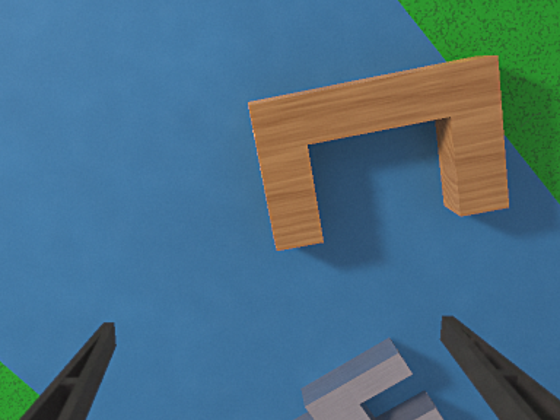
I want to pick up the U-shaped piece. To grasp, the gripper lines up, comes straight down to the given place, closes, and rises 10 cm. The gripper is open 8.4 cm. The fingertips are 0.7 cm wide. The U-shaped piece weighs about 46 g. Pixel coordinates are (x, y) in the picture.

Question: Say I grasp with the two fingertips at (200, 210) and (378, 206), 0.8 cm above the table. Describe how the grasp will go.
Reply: It's held firmly, and lifts cleanly.
